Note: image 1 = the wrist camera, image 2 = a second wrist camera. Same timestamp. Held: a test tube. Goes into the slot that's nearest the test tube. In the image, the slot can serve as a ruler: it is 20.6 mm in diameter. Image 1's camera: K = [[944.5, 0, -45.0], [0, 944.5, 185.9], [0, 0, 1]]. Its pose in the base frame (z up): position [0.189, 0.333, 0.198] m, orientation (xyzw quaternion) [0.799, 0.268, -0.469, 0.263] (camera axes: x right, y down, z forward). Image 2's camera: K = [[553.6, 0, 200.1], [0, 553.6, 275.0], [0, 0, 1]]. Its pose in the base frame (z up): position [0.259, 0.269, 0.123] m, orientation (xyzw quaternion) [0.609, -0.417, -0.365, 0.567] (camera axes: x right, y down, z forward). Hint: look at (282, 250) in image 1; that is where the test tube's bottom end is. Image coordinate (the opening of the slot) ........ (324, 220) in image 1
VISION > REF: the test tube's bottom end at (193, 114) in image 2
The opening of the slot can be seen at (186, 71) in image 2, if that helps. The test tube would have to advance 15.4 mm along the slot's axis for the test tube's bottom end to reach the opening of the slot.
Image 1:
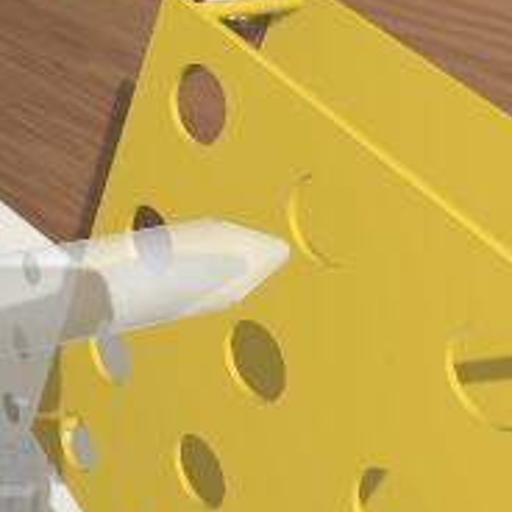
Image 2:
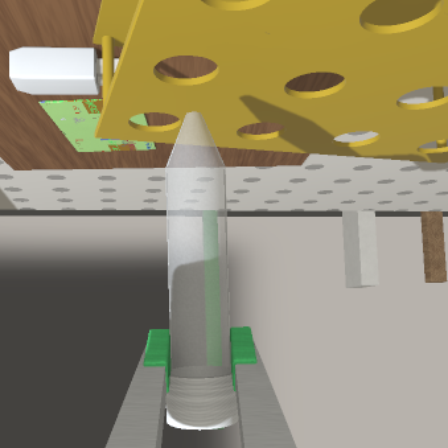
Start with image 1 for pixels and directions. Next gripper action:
Swing the test tube's tail end 3.0 deg toward the bottom of the picture and 4.4 deg toward the viewer, pivoting on its tip. Shift the test tube 3.8 mm toward the top of the picture and 1.9 mm away from the viewer. Then slide it straight in.
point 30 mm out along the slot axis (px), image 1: (215, 248)
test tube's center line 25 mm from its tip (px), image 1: (178, 270)
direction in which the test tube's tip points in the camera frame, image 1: [0.93, -0.14, 0.34]
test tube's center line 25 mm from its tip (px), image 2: (196, 196)
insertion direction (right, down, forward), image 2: [-0.03, -1.00, 0.09]
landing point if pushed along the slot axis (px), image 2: (192, 65)
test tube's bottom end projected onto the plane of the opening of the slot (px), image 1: (336, 235)

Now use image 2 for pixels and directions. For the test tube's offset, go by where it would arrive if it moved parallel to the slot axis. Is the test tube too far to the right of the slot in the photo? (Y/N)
Y

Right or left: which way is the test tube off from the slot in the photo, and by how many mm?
Right, 2.0 mm
